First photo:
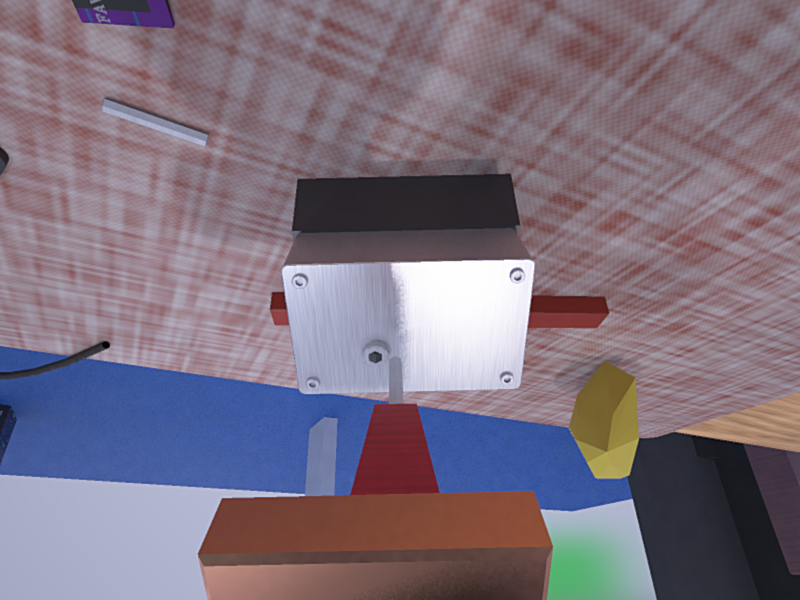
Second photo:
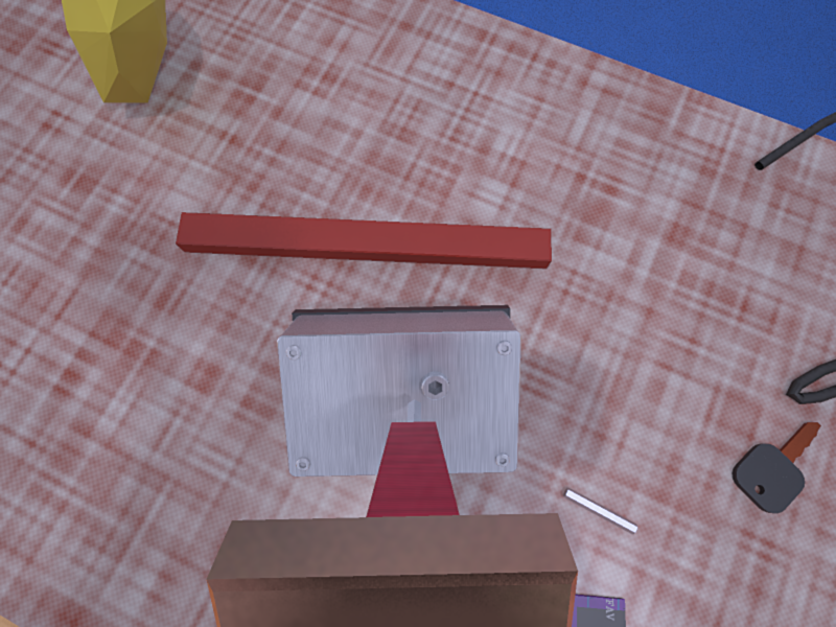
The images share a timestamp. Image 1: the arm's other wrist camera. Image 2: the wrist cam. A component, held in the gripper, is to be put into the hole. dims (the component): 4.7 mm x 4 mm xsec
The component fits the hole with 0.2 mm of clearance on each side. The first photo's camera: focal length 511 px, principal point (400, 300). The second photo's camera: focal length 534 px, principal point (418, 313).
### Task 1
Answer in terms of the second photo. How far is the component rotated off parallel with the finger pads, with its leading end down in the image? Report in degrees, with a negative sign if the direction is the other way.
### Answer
11
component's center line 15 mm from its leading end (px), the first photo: (396, 393)
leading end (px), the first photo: (395, 361)
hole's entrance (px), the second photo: (435, 387)
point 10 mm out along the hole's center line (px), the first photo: (374, 375)
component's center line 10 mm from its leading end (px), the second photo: (414, 418)
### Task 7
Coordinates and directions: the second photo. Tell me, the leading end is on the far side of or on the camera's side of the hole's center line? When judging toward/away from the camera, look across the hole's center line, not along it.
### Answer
far side
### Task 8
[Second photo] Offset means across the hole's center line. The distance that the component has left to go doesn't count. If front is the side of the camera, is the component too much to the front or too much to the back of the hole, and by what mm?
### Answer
Too much to the back, 3.1 mm.
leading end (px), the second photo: (414, 406)
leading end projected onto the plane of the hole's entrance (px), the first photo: (395, 349)
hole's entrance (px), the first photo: (375, 357)
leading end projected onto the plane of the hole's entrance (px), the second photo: (414, 397)
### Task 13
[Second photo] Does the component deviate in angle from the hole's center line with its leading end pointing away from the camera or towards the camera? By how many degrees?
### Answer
away, 3°
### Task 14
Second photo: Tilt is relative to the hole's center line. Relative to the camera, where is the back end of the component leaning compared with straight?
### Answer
Toward the camera
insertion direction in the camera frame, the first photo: [-0.01, -0.48, 0.87]
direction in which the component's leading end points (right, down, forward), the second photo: [0.01, -0.19, 0.98]
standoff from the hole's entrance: 6.8 mm
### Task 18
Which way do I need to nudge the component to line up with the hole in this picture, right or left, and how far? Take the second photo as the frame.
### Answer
Right, 6.8 mm
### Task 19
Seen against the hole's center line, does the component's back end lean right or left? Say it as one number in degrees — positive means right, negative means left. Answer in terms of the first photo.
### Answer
1
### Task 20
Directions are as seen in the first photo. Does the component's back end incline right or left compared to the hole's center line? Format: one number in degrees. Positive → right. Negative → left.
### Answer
1
